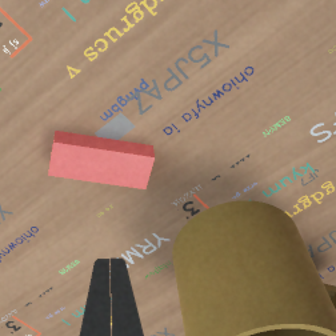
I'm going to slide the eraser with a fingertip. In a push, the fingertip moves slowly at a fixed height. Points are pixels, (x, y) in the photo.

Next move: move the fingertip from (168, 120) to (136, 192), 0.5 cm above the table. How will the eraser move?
It slides, and turns clockwise by about 45° (seen from above).
